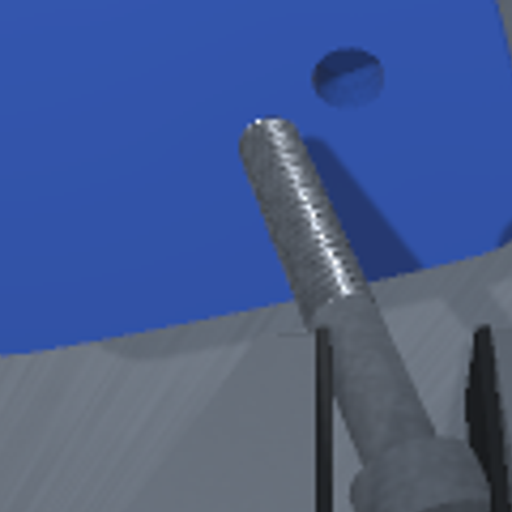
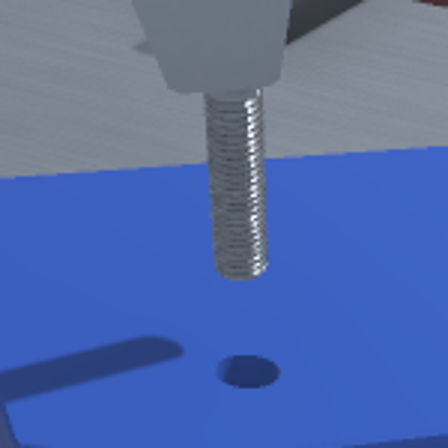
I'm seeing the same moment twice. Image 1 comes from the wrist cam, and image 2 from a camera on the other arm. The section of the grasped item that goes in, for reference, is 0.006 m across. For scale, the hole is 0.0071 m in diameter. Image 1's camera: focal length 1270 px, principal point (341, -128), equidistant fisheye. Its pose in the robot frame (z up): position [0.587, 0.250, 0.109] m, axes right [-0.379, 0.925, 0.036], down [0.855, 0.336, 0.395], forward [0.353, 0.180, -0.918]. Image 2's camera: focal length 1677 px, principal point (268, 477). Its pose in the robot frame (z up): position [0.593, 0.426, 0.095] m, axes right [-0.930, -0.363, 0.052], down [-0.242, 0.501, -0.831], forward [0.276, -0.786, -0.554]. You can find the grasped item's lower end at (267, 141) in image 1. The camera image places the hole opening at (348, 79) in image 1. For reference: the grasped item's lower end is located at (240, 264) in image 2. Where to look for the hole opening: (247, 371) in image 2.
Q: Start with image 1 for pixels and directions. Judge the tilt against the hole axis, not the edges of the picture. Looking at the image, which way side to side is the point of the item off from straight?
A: Left
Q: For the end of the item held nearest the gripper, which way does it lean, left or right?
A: right
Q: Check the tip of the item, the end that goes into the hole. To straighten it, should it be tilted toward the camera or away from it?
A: Away from it
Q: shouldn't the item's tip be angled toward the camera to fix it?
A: no
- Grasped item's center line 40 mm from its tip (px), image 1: (414, 484)
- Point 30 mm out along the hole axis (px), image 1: (364, 283)
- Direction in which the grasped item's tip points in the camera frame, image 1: [-0.30, -0.44, 0.85]
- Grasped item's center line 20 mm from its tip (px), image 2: (234, 113)
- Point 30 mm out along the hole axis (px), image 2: (260, 105)
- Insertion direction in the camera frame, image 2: [-0.05, 0.83, 0.55]
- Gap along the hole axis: 8.8 mm
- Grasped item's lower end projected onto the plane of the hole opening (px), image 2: (237, 335)
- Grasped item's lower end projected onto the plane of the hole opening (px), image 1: (269, 89)
